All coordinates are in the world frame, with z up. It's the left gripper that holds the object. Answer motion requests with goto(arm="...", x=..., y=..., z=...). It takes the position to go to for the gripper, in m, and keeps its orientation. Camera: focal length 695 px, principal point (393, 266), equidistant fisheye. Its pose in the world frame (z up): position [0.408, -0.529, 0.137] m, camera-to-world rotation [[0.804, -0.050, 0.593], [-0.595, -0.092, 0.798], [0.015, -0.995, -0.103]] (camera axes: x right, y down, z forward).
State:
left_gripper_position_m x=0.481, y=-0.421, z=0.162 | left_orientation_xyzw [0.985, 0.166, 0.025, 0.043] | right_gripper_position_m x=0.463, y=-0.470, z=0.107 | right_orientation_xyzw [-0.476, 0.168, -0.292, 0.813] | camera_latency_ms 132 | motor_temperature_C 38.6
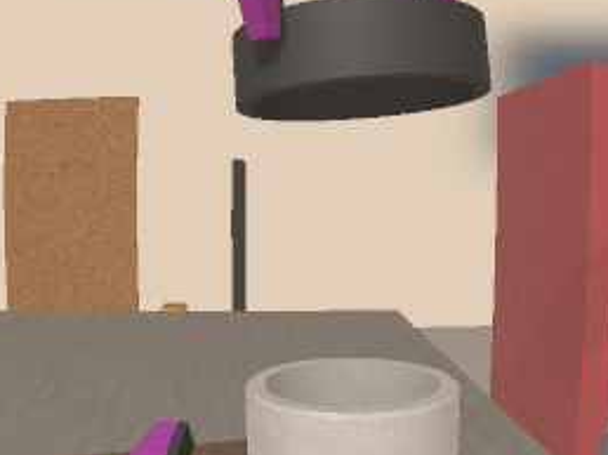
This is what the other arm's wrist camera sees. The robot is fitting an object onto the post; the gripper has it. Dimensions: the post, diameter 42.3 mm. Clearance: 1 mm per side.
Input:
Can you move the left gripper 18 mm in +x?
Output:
goto(arm="left", x=0.499, y=-0.421, z=0.162)
